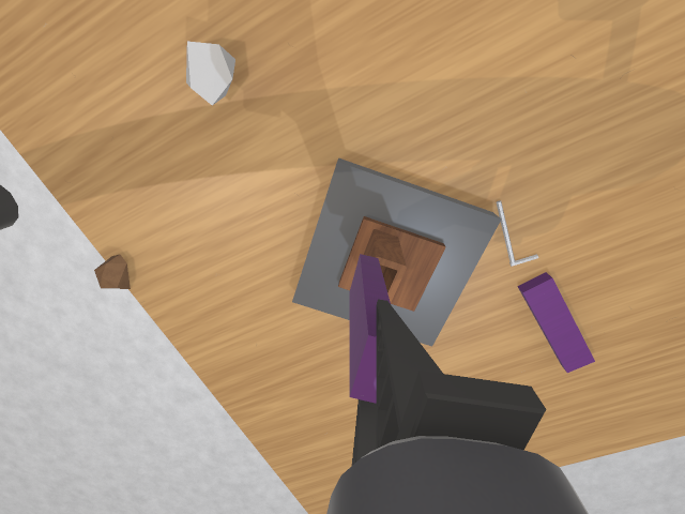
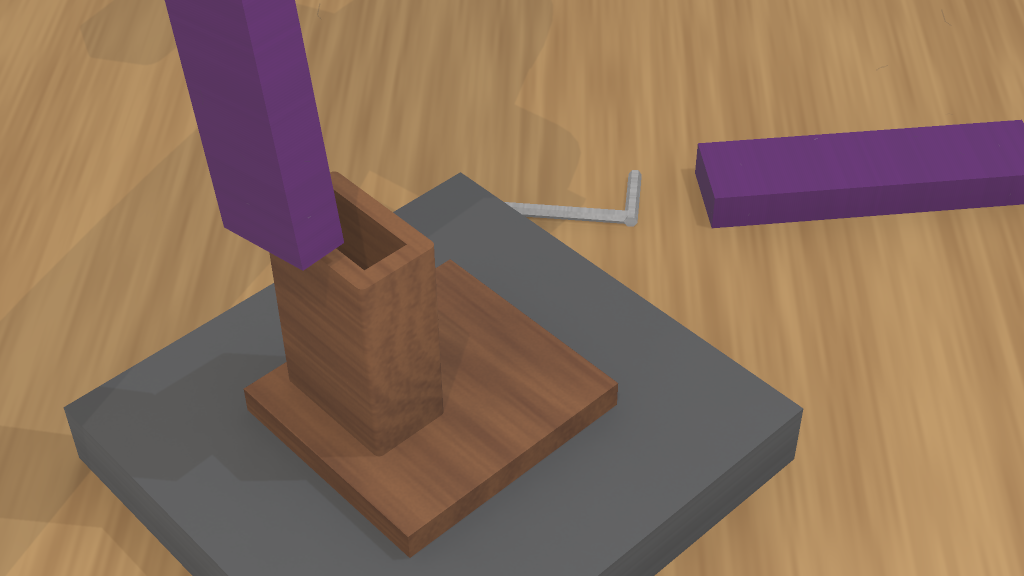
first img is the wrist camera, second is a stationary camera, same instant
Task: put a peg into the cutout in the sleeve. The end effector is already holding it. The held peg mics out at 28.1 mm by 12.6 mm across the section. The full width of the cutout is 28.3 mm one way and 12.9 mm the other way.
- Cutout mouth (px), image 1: (381, 284)
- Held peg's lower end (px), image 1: (363, 275)
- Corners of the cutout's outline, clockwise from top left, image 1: (380, 264), (397, 270), (382, 304), (365, 298)
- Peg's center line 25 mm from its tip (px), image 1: (365, 288)
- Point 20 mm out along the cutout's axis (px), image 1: (383, 299)
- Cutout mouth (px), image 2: (347, 227)
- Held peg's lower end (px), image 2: (283, 234)
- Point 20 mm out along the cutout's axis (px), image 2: (340, 162)
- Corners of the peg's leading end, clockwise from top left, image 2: (223, 227), (264, 201), (344, 242), (303, 270)
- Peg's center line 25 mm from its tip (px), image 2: (262, 144)
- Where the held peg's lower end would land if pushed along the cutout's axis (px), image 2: (285, 247)
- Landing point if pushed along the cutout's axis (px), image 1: (363, 272)
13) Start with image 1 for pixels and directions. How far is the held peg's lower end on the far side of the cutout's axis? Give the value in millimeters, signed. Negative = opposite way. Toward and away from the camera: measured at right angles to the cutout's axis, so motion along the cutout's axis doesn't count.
-10
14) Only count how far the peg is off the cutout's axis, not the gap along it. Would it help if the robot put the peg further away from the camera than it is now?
Yes
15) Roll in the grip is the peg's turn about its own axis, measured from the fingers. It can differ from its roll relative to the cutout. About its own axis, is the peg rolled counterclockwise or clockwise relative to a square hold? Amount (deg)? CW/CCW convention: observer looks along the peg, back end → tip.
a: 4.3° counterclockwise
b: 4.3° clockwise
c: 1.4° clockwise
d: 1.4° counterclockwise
b
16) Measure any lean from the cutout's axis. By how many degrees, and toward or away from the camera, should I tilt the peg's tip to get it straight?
6.5 degrees, toward the camera.
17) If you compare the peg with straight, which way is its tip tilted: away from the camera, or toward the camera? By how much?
Away from the camera, 6.5 degrees
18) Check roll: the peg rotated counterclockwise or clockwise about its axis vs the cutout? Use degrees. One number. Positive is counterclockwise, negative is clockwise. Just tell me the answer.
+4.7
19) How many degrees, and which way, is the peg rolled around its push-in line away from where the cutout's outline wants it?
4.7° counterclockwise.
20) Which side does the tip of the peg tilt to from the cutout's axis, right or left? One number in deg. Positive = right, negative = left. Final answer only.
-2.5
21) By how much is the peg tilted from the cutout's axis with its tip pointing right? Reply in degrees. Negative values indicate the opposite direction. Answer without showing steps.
-2.5
